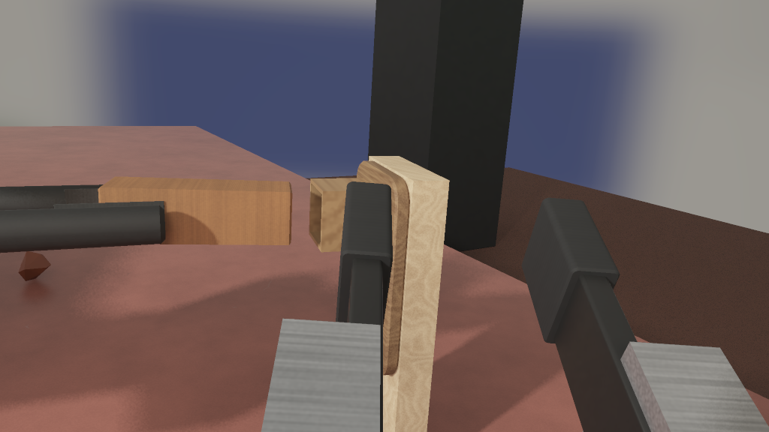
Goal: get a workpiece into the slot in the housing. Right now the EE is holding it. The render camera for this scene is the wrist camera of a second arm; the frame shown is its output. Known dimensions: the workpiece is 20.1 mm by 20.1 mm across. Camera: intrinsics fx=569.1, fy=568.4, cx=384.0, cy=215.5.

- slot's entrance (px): (315, 214)
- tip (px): (291, 212)
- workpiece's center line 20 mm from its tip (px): (237, 211)
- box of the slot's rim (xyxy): [309, 182, 322, 247]
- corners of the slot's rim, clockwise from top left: (311, 182), (322, 194), (320, 247), (309, 231)
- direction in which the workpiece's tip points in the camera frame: [0.98, 0.02, 0.20]
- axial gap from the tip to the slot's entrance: 10 mm
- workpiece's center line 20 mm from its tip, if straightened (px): (237, 213)
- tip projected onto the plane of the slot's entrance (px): (317, 211)
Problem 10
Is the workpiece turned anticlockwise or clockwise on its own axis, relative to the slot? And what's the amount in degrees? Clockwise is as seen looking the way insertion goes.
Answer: 0.6° anticlockwise
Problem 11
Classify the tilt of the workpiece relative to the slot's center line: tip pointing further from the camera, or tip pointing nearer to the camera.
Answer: nearer
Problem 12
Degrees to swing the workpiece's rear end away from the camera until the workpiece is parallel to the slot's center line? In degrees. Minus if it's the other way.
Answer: -7.3
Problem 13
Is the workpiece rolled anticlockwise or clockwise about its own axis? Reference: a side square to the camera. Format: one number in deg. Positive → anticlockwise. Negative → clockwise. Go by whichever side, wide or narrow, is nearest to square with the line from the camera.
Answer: -14.1
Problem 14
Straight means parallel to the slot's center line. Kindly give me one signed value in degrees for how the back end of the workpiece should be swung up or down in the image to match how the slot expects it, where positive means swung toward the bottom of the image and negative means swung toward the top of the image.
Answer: +2.5°
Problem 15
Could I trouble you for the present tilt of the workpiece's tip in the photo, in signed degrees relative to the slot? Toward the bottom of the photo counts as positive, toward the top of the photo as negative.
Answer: +2.5°
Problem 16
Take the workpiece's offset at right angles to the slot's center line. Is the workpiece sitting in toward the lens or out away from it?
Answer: in
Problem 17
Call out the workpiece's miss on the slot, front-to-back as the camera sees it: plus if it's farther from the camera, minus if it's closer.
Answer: -4 mm
